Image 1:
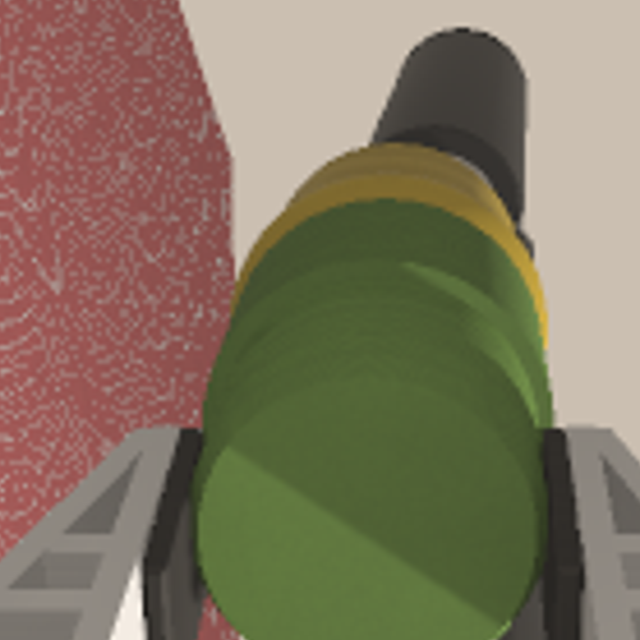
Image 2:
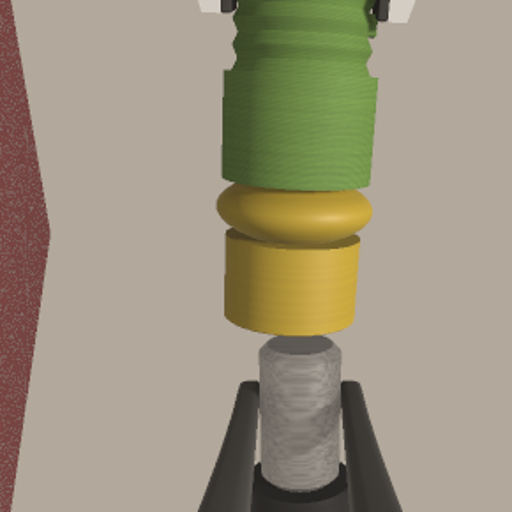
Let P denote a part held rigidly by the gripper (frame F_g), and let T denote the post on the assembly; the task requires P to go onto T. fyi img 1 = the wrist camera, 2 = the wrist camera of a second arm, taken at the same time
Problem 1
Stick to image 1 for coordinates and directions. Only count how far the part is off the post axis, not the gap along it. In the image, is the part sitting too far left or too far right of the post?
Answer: Left

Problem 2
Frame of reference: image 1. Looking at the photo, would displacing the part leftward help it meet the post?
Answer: No
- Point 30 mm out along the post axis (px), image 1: (402, 358)
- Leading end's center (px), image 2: (289, 315)
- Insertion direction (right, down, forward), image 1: [0.05, -0.25, 0.97]
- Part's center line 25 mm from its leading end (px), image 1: (389, 325)

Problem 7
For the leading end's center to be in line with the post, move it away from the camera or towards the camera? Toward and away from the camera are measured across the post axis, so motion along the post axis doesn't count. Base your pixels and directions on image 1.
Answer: Away

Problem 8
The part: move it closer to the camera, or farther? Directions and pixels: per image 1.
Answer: Farther
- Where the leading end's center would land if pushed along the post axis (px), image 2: (289, 337)

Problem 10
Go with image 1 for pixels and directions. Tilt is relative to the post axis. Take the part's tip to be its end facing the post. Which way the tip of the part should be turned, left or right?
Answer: It should be turned to the right.

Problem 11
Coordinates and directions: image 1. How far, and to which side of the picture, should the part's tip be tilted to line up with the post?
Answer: 2.9° to the right
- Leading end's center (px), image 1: (395, 263)
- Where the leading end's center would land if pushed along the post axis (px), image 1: (399, 250)
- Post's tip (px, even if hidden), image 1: (419, 282)
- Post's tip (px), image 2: (300, 343)
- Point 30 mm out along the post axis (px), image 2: (300, 220)
